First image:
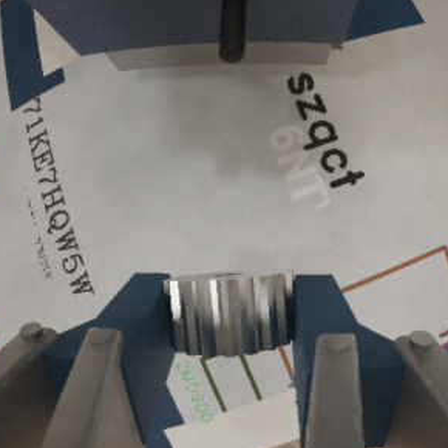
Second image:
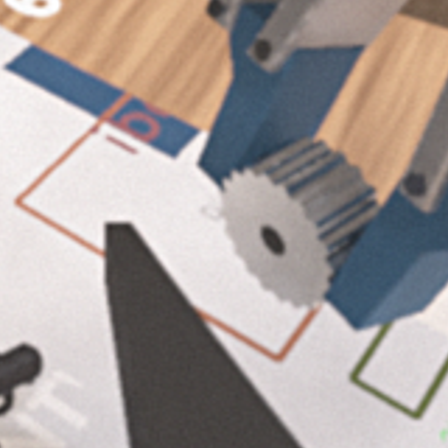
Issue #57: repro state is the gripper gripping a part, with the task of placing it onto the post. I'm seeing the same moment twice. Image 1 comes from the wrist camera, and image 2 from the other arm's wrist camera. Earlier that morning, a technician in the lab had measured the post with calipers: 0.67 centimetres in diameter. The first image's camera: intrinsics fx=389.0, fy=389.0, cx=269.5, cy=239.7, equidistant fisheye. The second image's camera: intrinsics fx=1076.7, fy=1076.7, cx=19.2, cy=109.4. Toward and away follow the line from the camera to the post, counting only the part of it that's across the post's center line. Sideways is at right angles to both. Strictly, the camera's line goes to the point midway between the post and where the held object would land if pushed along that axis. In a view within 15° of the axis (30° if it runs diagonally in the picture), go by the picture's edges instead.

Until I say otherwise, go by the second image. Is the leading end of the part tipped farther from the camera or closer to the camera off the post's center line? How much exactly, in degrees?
Closer, 2 deg
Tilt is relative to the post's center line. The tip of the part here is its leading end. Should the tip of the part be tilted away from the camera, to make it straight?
Yes
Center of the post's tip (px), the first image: (231, 60)
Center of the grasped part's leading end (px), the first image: (228, 274)
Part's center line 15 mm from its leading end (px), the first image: (233, 336)
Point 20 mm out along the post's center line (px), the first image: (229, 133)
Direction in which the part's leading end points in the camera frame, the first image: [-0.08, -1.00, 0.02]
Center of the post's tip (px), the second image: (38, 355)
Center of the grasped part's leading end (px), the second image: (272, 240)
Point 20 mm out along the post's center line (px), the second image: (131, 308)
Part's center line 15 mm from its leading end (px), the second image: (326, 207)
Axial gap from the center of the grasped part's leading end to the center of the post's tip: 53.9 mm
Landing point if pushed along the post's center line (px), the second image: (38, 360)
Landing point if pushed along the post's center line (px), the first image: (232, 62)
